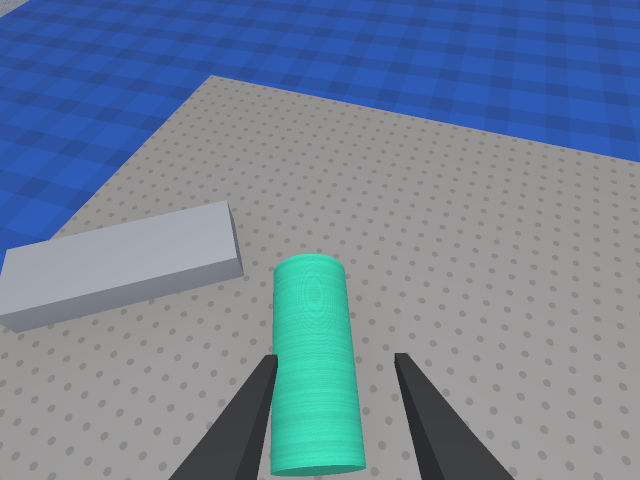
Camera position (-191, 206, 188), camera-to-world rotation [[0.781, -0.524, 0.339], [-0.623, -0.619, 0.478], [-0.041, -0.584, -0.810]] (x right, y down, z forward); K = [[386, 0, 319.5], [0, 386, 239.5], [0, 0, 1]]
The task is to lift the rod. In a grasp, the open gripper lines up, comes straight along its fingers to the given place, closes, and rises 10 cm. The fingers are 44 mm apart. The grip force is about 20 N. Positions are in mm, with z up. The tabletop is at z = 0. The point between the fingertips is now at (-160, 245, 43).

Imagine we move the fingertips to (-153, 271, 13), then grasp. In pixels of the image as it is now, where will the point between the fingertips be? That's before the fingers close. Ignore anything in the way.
(312, 327)

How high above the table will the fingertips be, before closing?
13 mm

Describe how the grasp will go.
It's held firmly, and lifts cleanly.

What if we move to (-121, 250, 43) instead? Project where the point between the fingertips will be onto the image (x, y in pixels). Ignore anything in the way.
(399, 289)

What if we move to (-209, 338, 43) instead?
(120, 267)

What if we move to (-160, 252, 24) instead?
(324, 359)

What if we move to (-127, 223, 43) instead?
(439, 347)
